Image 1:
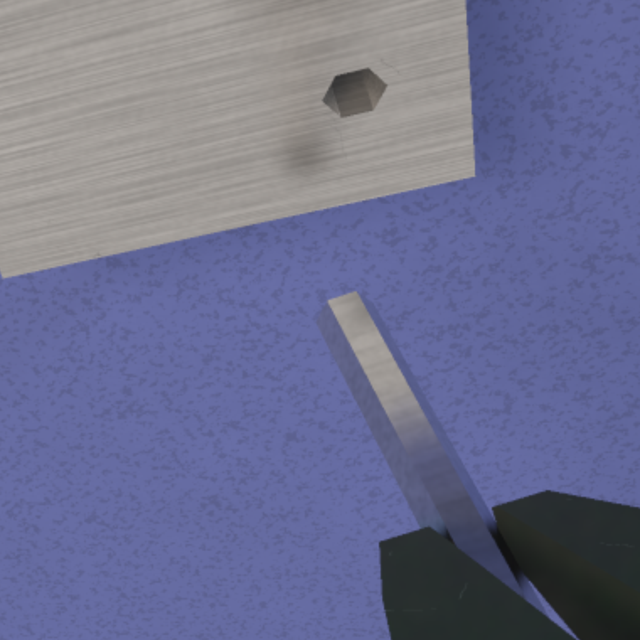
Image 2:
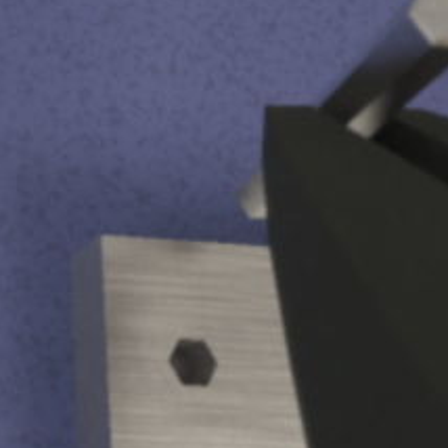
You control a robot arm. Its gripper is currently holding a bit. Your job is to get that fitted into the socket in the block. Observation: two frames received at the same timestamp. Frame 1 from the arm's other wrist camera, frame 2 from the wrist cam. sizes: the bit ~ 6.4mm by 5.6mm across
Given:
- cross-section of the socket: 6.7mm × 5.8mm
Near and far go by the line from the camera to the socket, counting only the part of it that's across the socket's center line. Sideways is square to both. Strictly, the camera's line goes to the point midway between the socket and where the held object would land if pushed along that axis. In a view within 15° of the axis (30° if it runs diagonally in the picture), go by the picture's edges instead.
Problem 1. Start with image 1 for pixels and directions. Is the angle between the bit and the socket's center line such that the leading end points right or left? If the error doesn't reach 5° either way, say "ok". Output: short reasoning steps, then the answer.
Leading end at (343, 310)
30 mm back along its center line: (457, 525)
If it were straight, that would be at (401, 538)
The difference has a component of 57.6 px right
At about 11.16 px/mm, that's 57.6 / 11.16 = 5.2 mm
Its rear end leans asin(5.2 / 30) = 10° that way, so its leading end points left
So: left
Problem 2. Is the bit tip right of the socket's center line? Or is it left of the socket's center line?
left
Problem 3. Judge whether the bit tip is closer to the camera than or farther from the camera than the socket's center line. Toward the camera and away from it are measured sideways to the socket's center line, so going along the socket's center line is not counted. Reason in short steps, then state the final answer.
Image 1: leading end at (343, 310), socket at (354, 93)
Image 2: leading end at (259, 196), socket at (193, 362)
Let g be the gap along the axis, d the offset away from image 1's camera, and s the offset to the right in image 1
s ≈ -7.1 mm
In image 1 it looks 22.1 mm out along the axis: 0.65 g + 0.76 d + 0.03 s = 22.1
In image 2 it looks -16.3 mm across the axis (down is positive): -0.97 d - 0.24 s = -16.3
Solving: g = 12.6 mm, d = 18.6 mm
So: farther
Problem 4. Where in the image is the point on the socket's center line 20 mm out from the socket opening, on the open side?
(394, 222)
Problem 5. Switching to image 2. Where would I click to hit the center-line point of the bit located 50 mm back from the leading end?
(394, 65)
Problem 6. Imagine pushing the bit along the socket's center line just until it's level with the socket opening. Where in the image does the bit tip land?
(220, 218)
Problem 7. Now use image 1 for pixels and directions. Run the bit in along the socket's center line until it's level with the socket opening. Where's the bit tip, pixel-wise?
(322, 231)
